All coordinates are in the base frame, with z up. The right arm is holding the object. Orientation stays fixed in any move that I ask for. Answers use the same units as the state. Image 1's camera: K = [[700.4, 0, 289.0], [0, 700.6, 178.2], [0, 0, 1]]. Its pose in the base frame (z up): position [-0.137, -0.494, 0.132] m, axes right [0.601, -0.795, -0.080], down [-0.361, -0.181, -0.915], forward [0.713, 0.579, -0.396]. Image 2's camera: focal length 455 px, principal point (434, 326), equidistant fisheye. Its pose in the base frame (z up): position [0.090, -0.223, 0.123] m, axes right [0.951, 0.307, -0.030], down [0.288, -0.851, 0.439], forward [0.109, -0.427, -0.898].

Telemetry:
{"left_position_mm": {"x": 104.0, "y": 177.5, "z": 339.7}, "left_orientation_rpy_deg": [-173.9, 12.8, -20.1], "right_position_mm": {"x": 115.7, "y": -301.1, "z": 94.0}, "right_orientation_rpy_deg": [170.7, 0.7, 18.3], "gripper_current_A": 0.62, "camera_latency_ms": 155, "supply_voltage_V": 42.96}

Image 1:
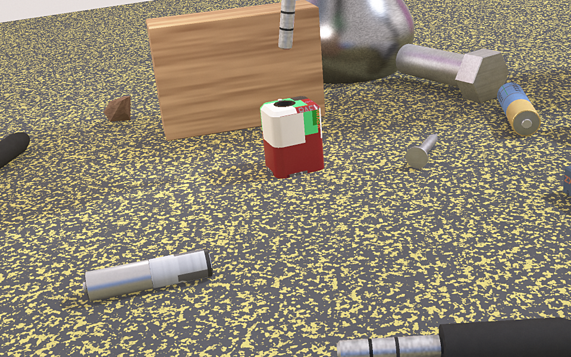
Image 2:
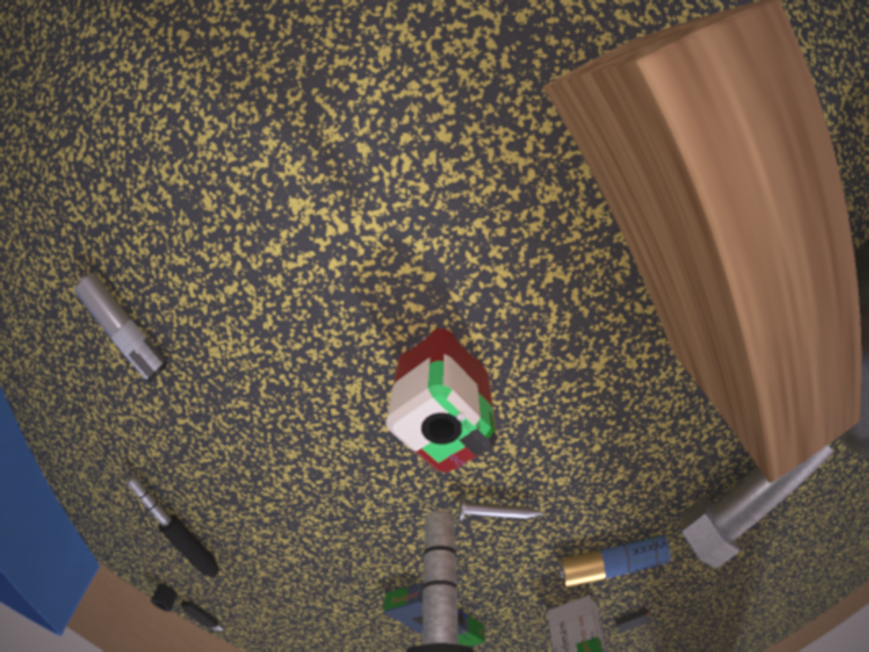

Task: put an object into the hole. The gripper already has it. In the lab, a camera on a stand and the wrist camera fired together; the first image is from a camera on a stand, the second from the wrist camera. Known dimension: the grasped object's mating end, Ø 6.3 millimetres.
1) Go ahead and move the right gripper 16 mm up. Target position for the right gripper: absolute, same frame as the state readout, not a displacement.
{"x": 115.7, "y": -301.1, "z": 110.0}
